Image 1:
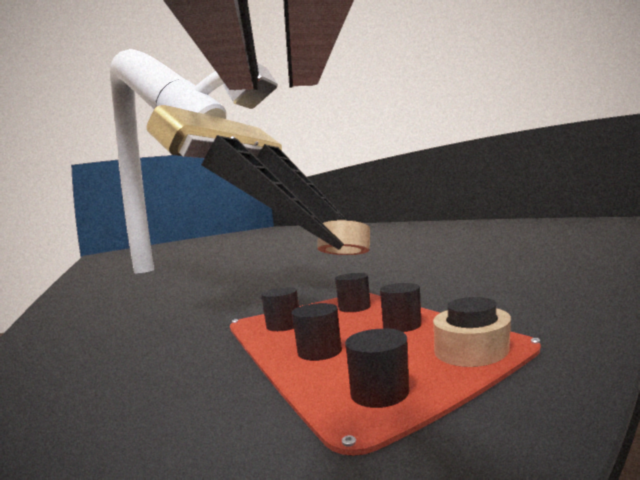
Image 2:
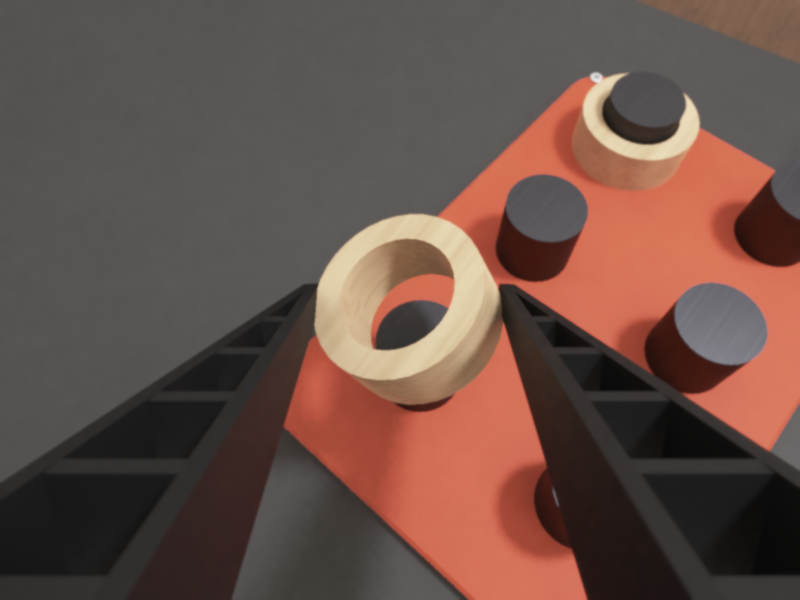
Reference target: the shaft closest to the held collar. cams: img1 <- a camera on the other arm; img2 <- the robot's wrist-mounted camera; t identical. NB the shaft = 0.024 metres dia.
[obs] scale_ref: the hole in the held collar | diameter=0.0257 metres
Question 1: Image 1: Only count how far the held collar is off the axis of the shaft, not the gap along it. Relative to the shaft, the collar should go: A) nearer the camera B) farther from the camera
A

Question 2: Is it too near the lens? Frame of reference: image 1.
No

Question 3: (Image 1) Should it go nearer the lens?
Yes

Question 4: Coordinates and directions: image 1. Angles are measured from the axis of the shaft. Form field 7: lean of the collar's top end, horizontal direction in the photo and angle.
Right, 7°

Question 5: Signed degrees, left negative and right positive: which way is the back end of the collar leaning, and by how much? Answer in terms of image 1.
+7°

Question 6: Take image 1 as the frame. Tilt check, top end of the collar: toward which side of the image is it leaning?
Right

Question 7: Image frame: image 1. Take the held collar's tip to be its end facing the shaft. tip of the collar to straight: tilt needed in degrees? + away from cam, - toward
+20°

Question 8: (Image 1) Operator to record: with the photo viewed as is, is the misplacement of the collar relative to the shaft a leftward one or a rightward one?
Leftward
